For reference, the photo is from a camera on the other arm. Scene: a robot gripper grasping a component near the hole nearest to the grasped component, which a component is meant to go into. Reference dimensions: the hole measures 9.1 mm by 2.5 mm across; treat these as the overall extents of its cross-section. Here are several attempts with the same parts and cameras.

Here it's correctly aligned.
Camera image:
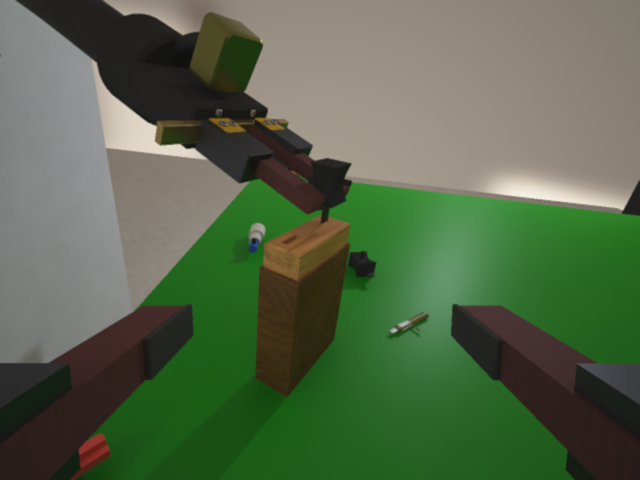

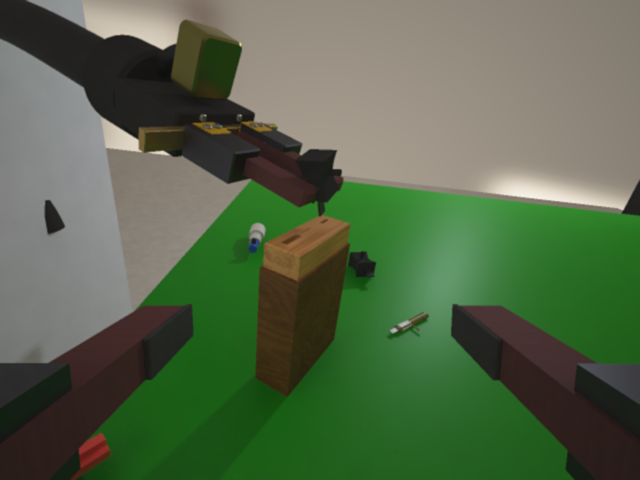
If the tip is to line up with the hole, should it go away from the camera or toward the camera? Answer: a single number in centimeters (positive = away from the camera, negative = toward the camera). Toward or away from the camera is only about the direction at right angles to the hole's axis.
0.36

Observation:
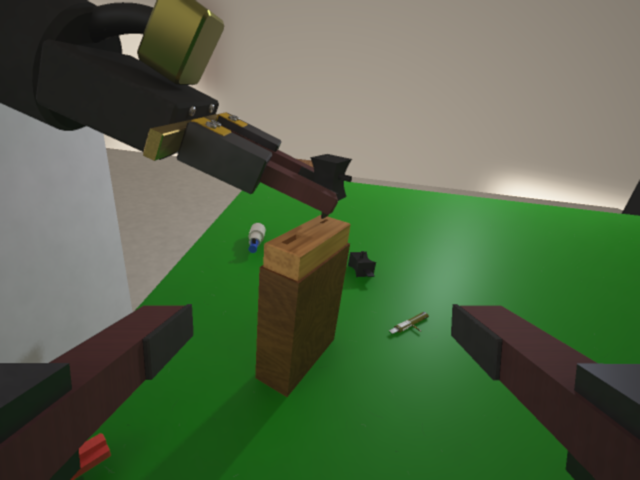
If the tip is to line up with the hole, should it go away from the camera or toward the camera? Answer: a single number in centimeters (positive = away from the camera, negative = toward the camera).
0.03

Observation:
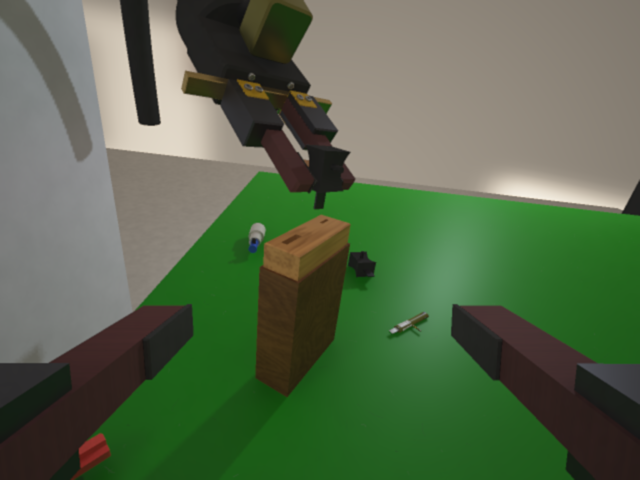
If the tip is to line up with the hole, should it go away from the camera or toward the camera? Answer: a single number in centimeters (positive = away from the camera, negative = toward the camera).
0.08

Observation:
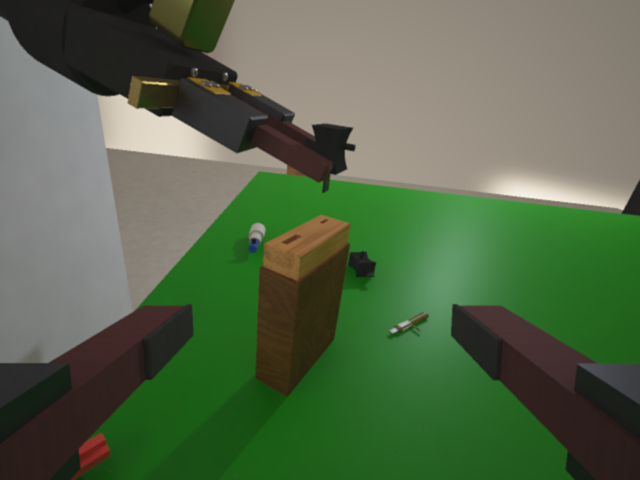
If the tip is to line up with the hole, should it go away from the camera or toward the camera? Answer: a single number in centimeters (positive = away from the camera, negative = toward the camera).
0.45
